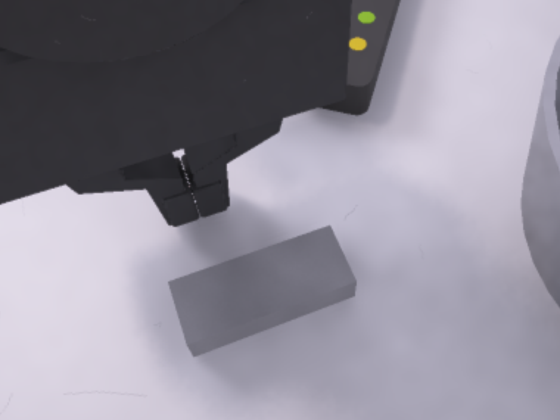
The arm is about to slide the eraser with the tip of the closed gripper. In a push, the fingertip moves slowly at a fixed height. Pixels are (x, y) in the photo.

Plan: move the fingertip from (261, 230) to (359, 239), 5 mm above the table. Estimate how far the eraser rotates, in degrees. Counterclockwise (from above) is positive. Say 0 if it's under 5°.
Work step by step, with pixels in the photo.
In the photo, it goes mostly right.
The center of mass is at (263, 289).
The push's line passes above the center of mass.
Pushing right, above the center of mass, turns it clockwise.
Answer: -17
